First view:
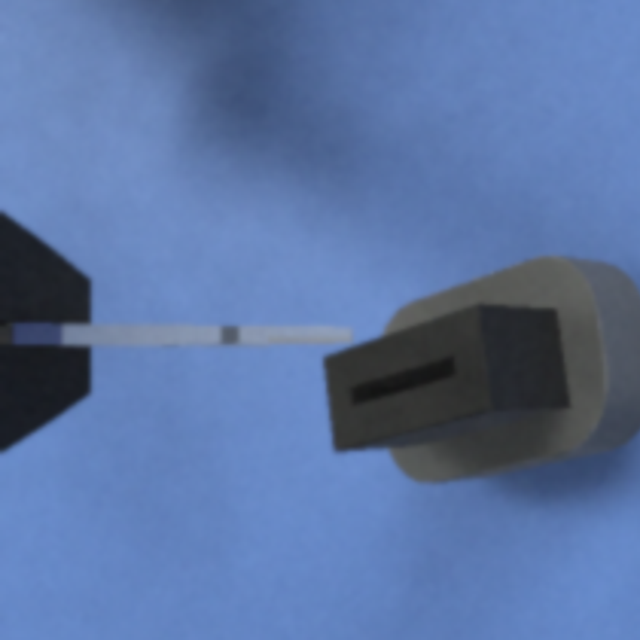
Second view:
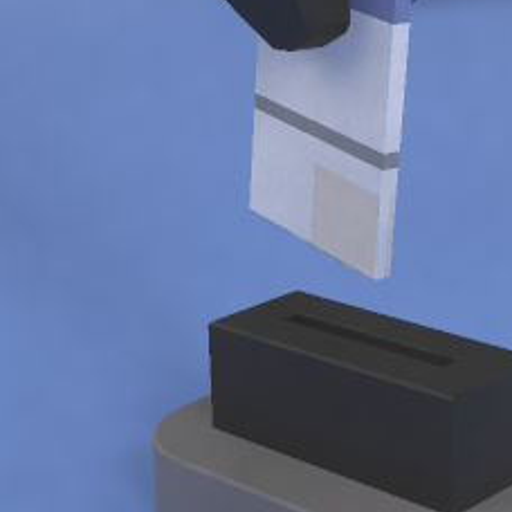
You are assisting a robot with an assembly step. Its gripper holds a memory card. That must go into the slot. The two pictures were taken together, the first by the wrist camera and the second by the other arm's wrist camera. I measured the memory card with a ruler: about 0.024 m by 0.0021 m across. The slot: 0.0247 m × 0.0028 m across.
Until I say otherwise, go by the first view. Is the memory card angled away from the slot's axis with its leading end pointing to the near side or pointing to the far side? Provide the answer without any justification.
near side
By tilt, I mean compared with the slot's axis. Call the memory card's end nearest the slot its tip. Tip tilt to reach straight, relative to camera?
7° away from the camera.
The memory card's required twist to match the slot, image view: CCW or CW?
CCW
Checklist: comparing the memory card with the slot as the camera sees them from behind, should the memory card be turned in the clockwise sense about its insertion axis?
No
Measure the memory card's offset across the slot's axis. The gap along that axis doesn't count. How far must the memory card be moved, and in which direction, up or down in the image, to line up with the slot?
6.4 mm down
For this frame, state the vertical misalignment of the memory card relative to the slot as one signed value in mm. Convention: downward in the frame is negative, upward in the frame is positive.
+6.4 mm
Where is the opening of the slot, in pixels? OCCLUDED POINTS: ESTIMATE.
(400, 382)
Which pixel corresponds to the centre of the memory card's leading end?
(311, 336)
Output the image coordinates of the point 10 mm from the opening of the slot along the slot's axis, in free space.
(329, 383)
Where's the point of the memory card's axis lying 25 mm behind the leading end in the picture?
(65, 335)
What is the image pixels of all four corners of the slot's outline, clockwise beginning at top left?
(349, 388), (452, 356), (454, 375), (351, 405)
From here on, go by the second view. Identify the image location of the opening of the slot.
(367, 338)
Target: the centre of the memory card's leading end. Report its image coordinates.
(316, 242)
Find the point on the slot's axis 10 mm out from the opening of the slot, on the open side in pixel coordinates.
(365, 255)
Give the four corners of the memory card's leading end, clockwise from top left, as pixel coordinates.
(249, 209), (264, 206), (389, 278), (373, 281)
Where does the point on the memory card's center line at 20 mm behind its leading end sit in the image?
(327, 70)
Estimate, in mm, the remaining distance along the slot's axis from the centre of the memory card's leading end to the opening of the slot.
12.8 mm
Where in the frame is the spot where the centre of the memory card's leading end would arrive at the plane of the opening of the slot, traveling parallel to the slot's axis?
(319, 349)
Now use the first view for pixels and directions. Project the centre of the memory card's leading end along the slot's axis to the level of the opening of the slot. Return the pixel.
(402, 338)
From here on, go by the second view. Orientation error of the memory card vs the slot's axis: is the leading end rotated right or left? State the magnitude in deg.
left, 5°
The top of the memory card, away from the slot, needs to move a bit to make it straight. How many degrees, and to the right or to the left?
5° to the left
